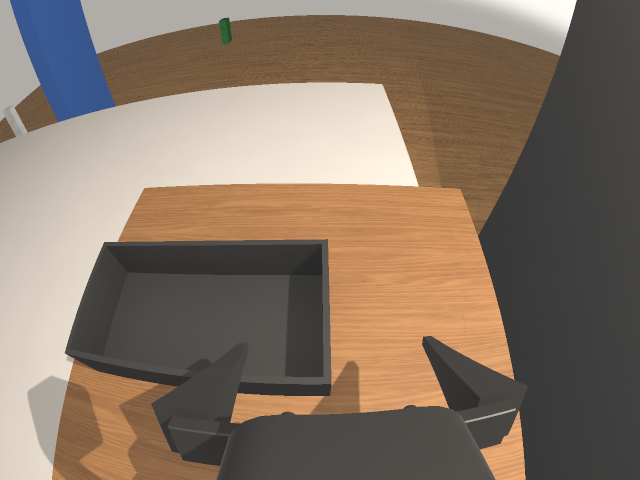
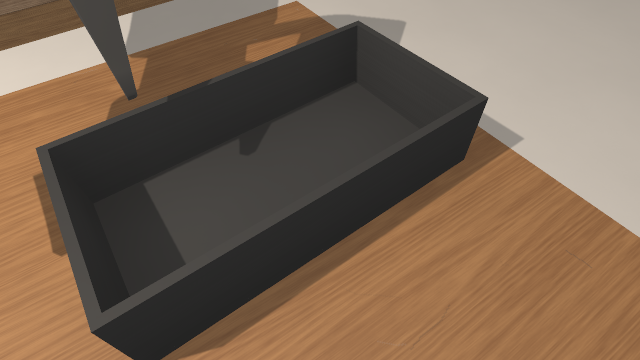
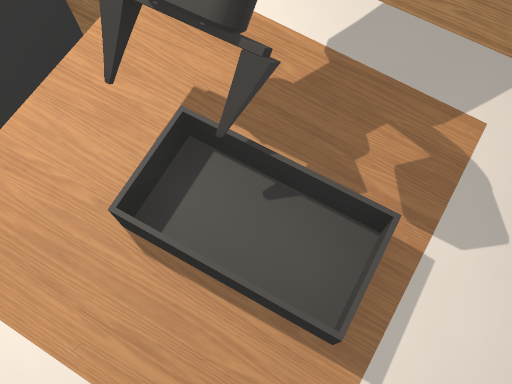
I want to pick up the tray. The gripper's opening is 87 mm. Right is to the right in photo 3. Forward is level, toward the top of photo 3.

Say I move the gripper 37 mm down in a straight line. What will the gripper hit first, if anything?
The tray
